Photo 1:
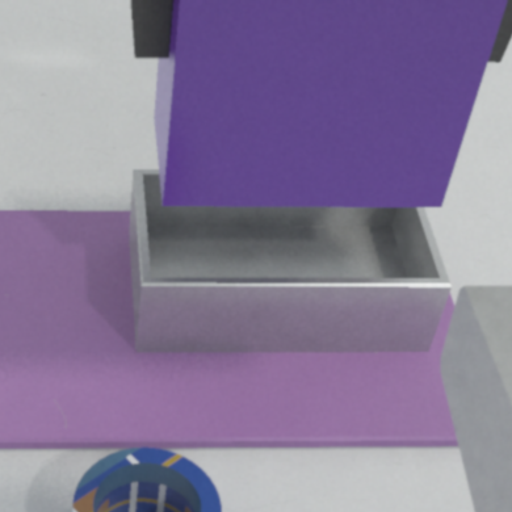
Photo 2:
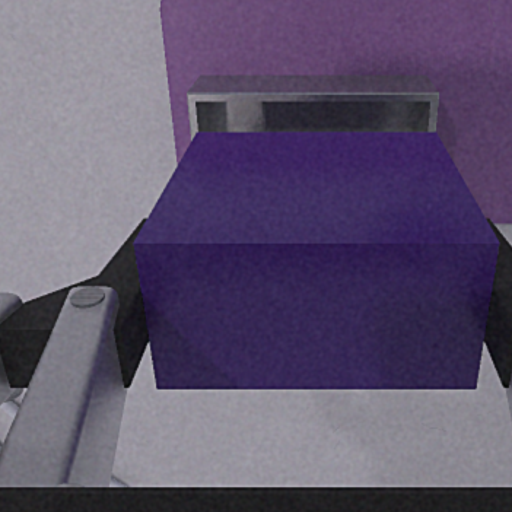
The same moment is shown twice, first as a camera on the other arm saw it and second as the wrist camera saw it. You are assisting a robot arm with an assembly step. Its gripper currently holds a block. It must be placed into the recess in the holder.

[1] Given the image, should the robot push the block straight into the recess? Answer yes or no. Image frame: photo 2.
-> Yes. It's lined up and straight, so guide it straight in.
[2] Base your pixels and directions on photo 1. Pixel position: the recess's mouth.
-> [285, 224]
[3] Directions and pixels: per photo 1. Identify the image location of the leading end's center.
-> [292, 161]
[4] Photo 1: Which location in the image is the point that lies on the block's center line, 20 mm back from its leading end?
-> [308, 74]
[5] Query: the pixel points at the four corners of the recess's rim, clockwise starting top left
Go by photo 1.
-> [142, 174], [405, 176], [439, 278], [150, 277]
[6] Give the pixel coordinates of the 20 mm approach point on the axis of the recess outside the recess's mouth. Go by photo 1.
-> [300, 145]
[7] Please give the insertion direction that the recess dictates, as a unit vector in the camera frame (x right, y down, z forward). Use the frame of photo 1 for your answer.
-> [-0.04, 0.68, 0.73]
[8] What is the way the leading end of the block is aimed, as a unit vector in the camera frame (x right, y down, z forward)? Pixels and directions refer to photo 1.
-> [-0.04, 0.68, 0.73]
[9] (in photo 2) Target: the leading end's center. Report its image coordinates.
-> [316, 188]
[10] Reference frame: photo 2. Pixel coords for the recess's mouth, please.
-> [313, 163]
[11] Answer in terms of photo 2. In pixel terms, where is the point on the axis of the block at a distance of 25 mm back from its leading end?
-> [316, 240]
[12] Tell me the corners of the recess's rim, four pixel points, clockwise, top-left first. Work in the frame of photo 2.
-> [195, 101], [430, 101], [420, 219], [206, 219]
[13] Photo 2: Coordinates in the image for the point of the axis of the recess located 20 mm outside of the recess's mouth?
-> [312, 195]
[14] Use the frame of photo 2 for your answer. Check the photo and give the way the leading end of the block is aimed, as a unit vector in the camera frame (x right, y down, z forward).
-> [0.00, -0.44, 0.90]
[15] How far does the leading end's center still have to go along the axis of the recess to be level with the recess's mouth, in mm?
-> 15.8 mm
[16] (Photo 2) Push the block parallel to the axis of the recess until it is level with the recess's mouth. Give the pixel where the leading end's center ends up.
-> [316, 164]
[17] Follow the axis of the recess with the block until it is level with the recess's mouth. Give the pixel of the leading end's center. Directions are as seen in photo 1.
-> [280, 222]
